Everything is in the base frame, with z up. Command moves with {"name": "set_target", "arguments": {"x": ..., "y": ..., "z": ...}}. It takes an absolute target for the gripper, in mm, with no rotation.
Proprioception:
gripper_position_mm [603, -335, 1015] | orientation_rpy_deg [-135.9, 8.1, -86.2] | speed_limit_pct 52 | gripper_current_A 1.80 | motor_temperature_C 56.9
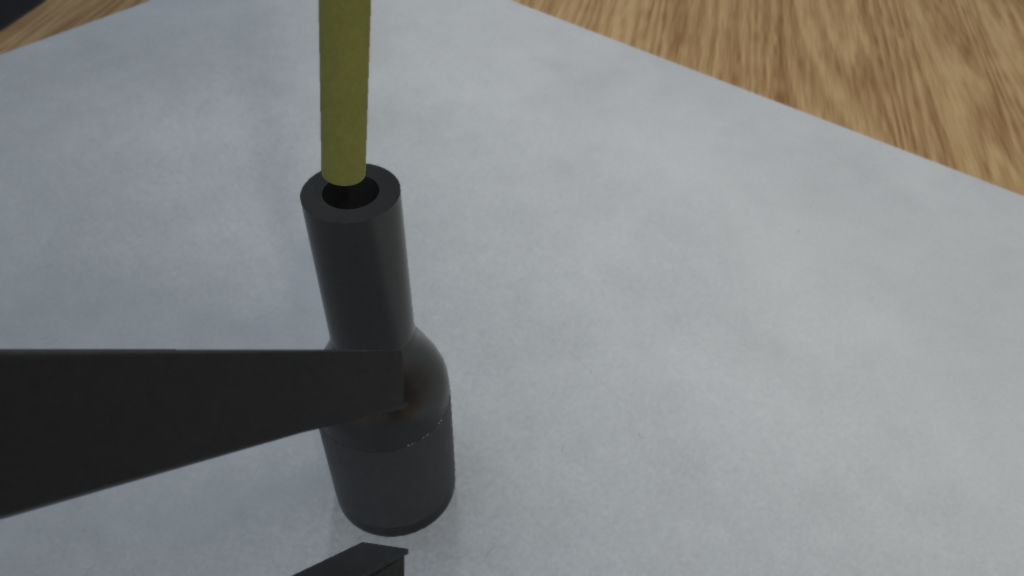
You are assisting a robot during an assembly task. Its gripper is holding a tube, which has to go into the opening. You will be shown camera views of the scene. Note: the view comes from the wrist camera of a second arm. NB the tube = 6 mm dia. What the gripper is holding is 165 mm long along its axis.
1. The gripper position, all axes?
[603, -335, 1015]

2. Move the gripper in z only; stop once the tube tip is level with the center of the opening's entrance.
{"name": "set_target", "arguments": {"x": 603, "y": -335, "z": 1005}}
